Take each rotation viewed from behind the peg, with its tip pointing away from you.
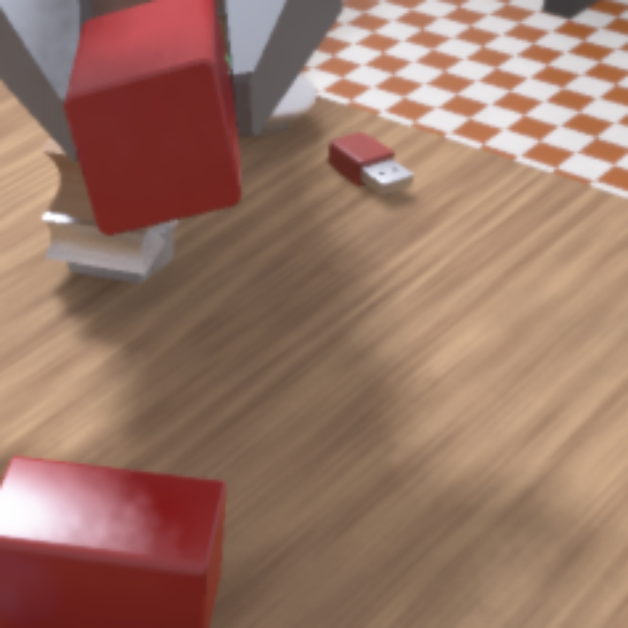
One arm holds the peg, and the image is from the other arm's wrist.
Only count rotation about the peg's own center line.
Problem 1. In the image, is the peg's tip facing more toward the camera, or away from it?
toward

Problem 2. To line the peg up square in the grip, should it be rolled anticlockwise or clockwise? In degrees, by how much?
7 deg anticlockwise
